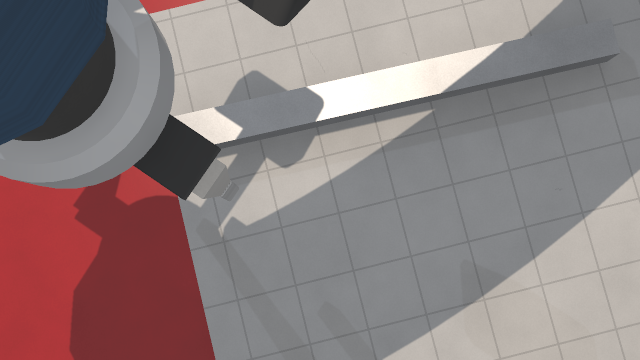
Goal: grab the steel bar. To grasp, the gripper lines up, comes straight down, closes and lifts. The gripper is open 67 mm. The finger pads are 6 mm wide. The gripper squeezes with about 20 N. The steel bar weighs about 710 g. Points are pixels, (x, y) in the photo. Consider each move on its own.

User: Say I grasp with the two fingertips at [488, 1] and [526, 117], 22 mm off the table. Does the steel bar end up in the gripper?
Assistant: No.

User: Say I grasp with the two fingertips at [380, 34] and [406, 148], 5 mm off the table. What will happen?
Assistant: It's held firmly, and lifts cleanly.

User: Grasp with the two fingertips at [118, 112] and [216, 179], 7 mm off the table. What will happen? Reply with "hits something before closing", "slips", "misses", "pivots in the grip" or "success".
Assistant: slips

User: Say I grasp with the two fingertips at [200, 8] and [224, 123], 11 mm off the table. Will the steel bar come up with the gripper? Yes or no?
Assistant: No

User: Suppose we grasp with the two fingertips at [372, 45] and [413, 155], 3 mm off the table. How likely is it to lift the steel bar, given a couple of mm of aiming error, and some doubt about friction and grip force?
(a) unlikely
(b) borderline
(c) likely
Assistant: c

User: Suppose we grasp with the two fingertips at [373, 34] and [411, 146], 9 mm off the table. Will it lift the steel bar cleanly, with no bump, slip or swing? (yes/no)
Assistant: yes

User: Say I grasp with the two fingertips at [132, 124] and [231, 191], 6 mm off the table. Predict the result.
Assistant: A finger catches its edge, and pushes it aside.

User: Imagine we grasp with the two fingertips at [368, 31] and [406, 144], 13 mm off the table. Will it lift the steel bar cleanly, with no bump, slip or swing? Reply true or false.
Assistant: true
